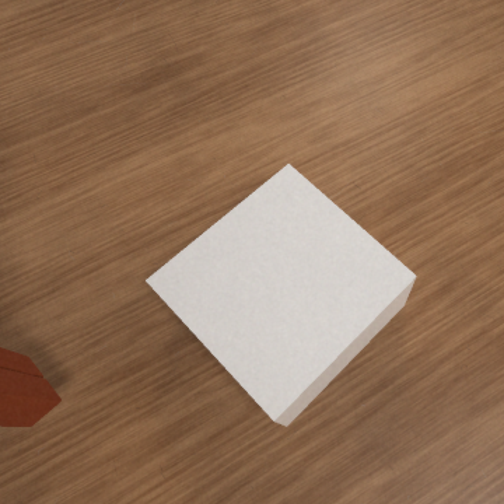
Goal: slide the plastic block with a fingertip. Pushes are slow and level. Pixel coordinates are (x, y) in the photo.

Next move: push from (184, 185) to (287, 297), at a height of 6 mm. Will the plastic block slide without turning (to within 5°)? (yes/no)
yes
